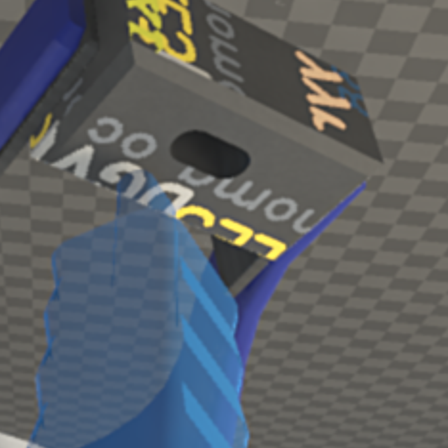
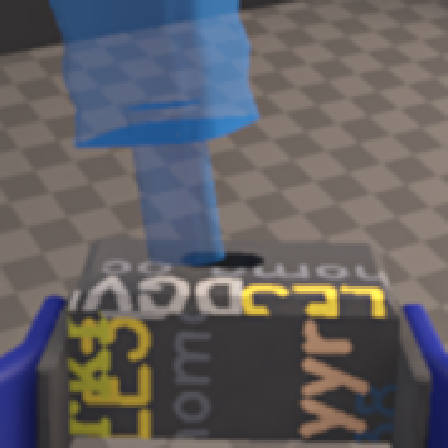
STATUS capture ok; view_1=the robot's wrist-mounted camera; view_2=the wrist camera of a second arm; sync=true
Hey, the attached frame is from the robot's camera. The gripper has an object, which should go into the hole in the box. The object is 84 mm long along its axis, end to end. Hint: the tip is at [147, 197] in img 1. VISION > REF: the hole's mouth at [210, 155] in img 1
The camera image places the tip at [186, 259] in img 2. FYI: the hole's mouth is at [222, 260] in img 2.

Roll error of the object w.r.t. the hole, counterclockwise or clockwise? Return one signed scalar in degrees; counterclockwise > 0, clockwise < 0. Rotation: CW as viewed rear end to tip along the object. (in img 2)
-26
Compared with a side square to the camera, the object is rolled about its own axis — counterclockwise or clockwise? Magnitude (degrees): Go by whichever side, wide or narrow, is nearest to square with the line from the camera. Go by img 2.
32° clockwise
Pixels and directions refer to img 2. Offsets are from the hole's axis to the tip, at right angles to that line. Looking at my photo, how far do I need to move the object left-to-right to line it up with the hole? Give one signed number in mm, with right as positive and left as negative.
+4.2 mm
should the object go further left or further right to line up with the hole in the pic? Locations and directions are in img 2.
further right
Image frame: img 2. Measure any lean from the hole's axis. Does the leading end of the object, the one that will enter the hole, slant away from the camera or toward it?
toward
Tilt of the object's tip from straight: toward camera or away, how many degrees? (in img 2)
Toward, 6°
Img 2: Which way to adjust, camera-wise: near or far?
Far.
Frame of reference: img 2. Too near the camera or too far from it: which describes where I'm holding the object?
Too near the camera.
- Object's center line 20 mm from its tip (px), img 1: [144, 322]
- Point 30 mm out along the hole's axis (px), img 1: [244, 382]
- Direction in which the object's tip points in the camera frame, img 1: [0.05, -0.47, 0.88]
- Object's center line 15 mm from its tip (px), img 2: [167, 131]
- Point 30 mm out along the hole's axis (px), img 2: [226, 12]
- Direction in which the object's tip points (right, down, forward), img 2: [0.14, 0.97, 0.18]
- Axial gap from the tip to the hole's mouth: 2.8 mm
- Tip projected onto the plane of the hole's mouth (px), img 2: [186, 282]
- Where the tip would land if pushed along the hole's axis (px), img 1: [145, 180]
